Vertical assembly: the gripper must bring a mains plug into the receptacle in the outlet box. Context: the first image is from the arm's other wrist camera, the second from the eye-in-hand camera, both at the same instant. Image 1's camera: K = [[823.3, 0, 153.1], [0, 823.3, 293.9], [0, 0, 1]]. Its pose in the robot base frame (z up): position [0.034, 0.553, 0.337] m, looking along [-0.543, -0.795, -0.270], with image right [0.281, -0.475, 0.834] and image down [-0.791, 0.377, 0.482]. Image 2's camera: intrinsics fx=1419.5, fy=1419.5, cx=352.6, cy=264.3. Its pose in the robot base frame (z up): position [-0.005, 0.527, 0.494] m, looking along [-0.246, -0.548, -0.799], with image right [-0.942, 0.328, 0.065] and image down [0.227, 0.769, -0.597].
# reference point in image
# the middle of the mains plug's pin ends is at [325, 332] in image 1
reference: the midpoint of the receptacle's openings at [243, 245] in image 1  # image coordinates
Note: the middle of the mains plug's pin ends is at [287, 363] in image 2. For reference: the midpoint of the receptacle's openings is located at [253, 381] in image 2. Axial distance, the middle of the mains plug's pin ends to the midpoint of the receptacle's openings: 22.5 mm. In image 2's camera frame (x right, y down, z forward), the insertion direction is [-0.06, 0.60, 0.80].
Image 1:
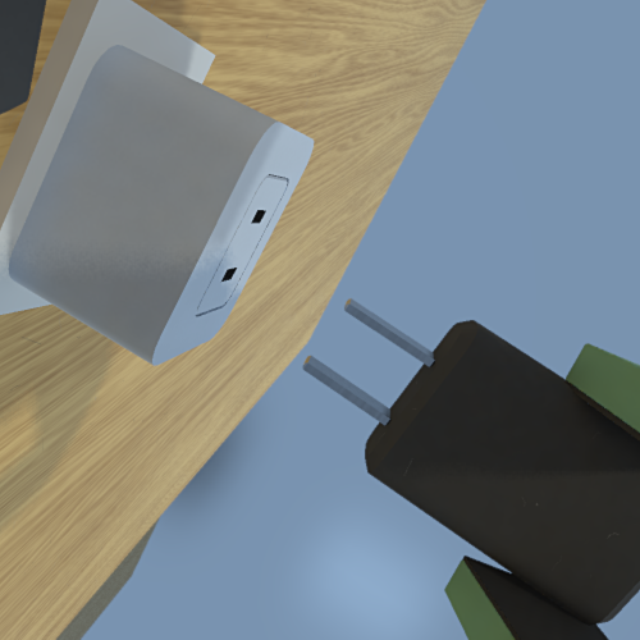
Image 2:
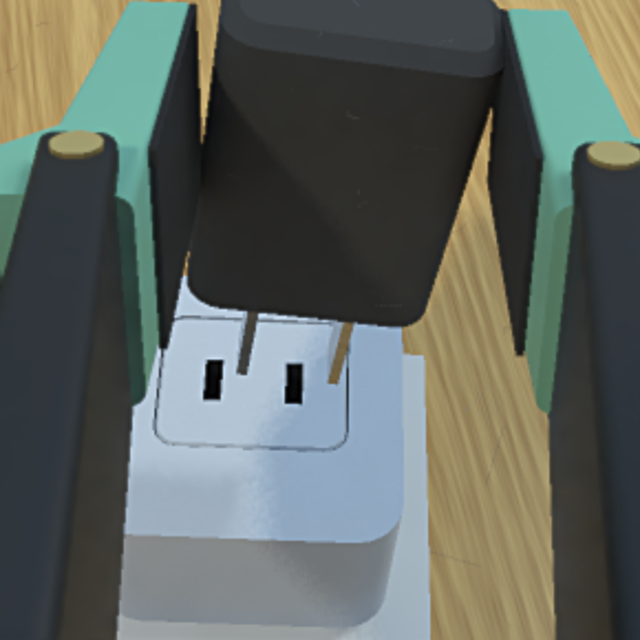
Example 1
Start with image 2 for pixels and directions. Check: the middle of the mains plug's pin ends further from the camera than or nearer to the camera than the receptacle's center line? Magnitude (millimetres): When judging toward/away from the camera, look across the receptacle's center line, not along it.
Nearer, 11 mm

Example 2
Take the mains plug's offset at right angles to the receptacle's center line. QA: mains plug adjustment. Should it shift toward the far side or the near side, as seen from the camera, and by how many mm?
Far side, 11 mm

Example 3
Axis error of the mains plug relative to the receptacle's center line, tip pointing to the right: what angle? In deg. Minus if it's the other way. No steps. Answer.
-6

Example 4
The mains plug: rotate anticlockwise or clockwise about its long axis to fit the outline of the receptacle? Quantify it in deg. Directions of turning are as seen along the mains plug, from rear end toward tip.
0°

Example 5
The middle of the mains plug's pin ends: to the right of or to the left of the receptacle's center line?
Right

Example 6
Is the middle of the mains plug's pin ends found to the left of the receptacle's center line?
No

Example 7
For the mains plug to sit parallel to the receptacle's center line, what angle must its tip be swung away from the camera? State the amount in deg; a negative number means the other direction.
+6
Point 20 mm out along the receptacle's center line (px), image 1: [335, 295]
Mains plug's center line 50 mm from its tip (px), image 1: [577, 502]
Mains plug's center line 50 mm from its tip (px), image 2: [347, 95]
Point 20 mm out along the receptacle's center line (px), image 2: [255, 308]
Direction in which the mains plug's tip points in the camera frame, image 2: [-0.17, 0.66, 0.73]
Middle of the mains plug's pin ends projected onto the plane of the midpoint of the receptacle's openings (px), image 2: [283, 443]
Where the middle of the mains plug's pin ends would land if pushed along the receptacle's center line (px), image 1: [216, 272]
